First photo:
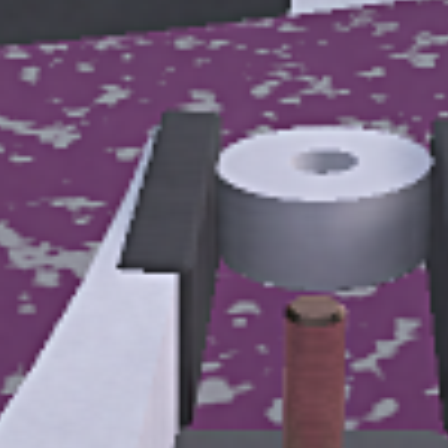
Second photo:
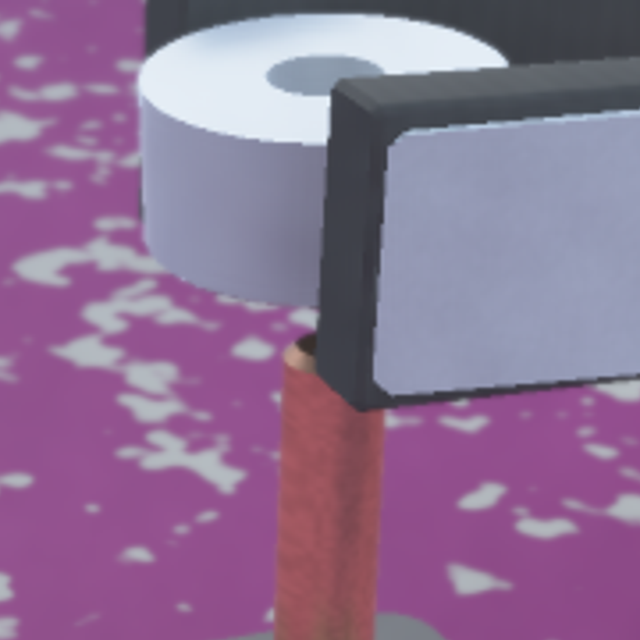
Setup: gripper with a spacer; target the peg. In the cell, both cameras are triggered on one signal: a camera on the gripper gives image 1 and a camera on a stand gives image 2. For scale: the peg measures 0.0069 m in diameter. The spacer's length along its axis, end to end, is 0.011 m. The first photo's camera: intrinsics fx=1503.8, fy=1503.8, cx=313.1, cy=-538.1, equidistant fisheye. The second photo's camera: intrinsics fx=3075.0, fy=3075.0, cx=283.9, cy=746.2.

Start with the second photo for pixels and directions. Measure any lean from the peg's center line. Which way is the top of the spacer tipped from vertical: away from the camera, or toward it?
toward

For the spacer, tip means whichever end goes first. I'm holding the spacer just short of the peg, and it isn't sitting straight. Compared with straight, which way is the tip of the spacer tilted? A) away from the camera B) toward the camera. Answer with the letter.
A

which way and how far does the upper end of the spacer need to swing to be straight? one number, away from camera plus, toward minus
+3°

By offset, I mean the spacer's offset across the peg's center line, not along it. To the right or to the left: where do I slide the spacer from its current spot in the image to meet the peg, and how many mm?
To the right, 1.0 mm

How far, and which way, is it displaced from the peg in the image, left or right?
1.0 mm left

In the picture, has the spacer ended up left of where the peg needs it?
Yes

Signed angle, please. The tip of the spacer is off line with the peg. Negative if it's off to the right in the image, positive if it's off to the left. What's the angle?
-2°

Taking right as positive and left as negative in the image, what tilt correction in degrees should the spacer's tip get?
-2°
